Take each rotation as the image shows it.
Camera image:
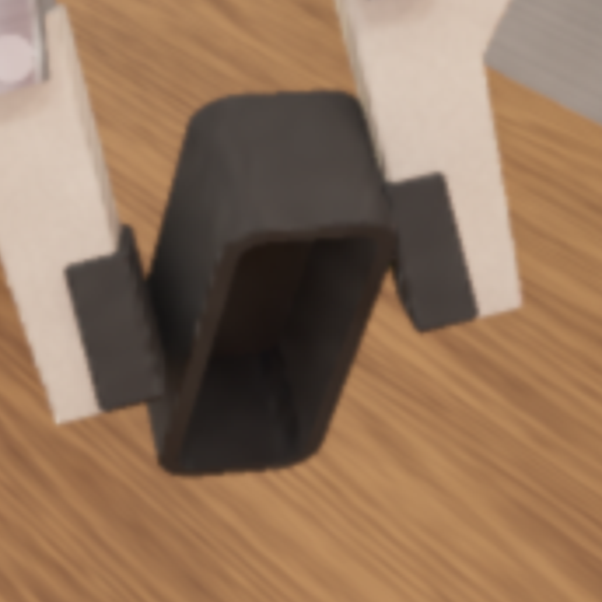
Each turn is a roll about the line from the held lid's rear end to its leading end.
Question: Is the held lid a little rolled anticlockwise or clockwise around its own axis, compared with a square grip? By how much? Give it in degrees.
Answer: Clockwise, 18°
